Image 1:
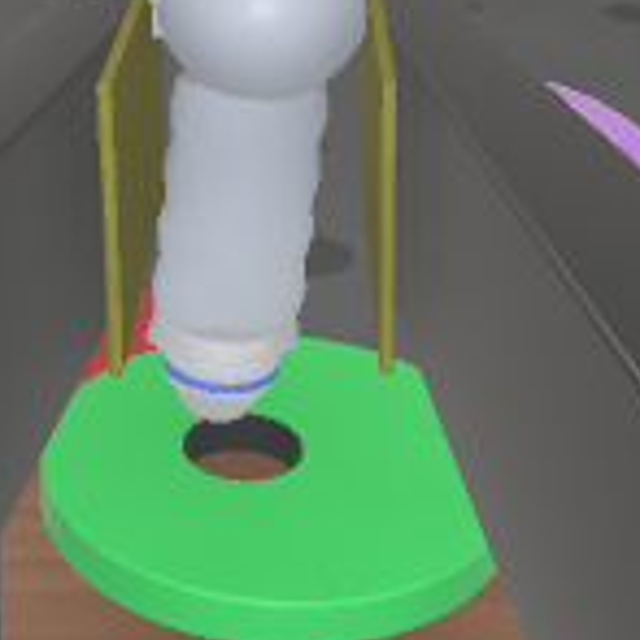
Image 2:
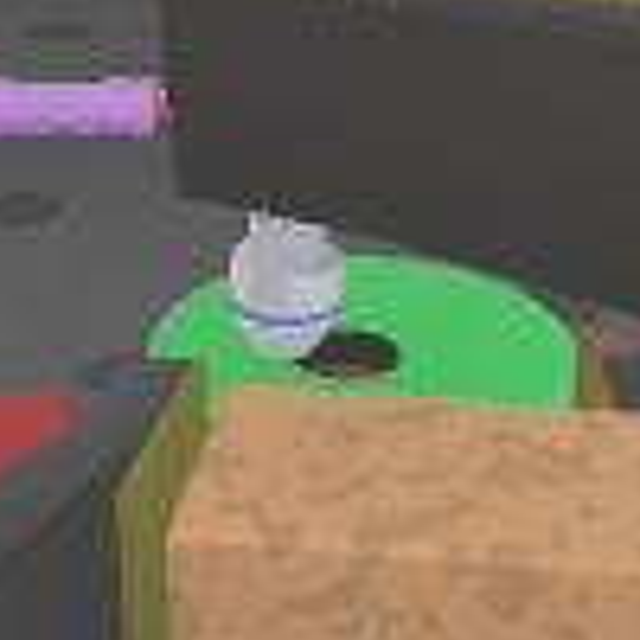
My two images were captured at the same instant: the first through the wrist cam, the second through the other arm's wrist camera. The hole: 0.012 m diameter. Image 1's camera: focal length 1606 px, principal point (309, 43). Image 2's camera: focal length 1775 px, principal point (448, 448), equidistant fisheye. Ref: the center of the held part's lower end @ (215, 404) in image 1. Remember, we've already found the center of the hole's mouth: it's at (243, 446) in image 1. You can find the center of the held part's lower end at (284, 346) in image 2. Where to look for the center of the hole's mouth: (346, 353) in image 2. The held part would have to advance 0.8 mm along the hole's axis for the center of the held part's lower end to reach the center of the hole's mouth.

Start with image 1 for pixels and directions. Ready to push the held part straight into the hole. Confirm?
No. Tilt the held part's top 3° left, pivoting on its tip. Shift the held part 3 mm right and 6 mm closer to the camera. Then push it straight in.
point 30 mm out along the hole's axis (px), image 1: (261, 167)
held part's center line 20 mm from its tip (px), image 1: (236, 228)
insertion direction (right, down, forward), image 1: [-0.07, 0.94, 0.32]
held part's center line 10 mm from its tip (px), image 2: (287, 260)
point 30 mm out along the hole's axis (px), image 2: (352, 89)
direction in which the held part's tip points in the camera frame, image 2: [-0.07, 0.88, 0.46]
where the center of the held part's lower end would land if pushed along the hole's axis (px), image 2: (284, 353)
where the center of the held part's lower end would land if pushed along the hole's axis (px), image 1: (215, 411)
